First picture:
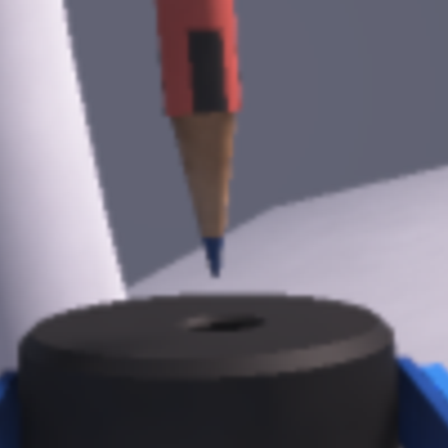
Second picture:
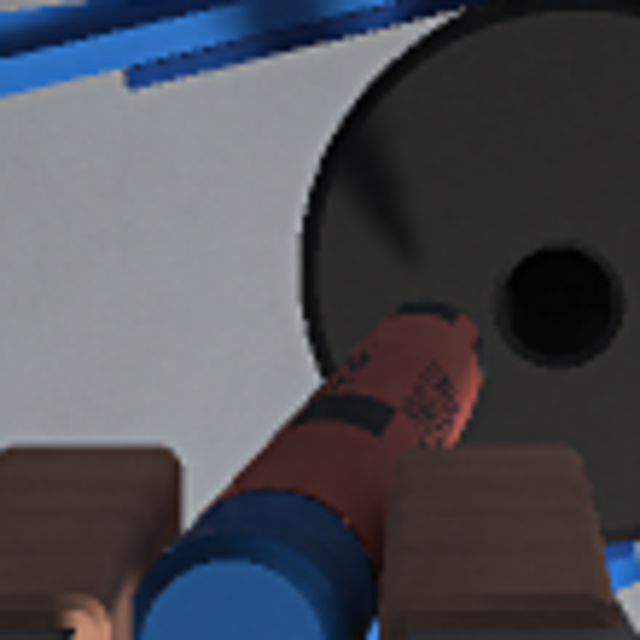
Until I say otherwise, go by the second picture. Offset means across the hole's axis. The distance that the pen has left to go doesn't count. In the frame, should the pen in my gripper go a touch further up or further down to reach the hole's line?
up

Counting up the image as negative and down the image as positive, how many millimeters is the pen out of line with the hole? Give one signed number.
+1.8 mm

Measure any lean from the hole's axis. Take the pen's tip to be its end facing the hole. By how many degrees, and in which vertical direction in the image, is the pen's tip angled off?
2° down

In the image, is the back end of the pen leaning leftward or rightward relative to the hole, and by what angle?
Leftward, 2°

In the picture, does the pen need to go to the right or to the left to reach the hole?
It needs to go to the right.

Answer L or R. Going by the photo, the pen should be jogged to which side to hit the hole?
R

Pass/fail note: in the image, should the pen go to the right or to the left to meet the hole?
To the right
